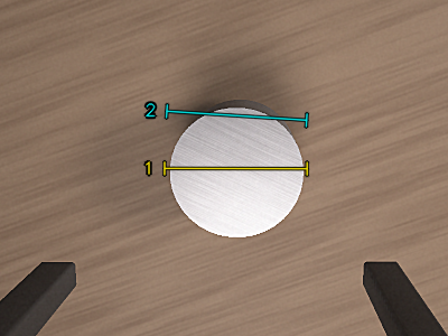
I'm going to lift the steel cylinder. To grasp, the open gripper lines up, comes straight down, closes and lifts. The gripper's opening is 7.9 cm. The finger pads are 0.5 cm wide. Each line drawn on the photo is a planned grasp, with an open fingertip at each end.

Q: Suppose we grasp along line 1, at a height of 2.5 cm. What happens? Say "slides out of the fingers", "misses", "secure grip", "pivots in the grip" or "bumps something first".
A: secure grip
